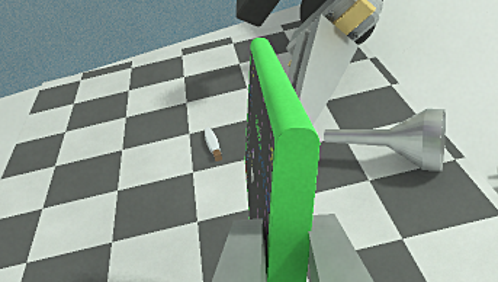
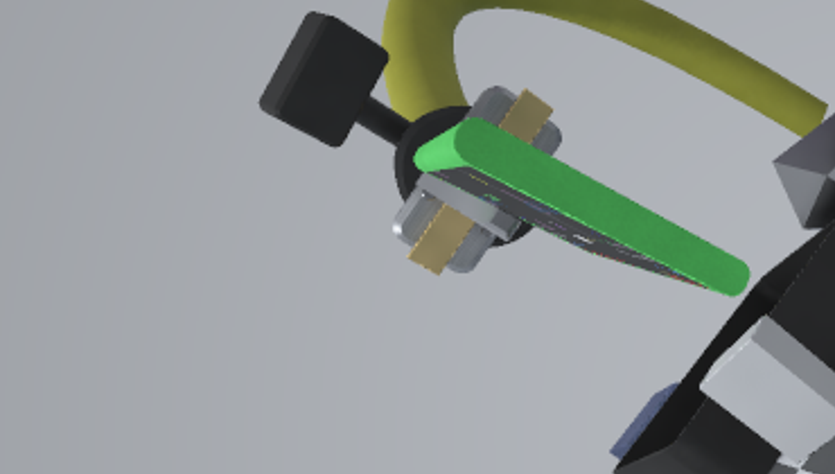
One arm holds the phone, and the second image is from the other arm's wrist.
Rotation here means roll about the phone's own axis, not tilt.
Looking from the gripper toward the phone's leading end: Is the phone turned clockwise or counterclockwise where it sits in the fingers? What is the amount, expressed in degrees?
Clockwise, 8°
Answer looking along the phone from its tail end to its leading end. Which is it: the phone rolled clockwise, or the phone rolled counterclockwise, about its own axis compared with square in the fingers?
Clockwise
